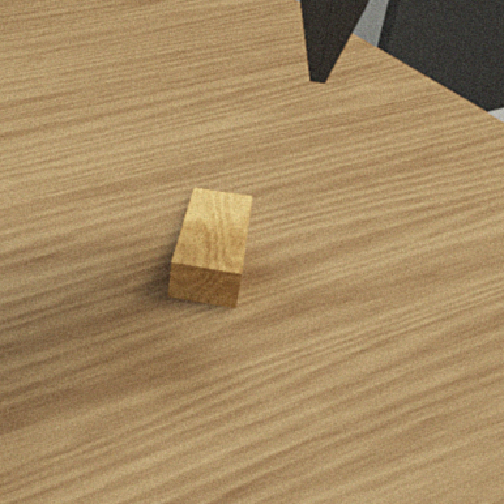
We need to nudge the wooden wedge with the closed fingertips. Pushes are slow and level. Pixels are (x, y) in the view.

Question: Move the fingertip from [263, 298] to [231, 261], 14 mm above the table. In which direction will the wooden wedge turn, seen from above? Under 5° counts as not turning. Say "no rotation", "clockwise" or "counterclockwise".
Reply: clockwise
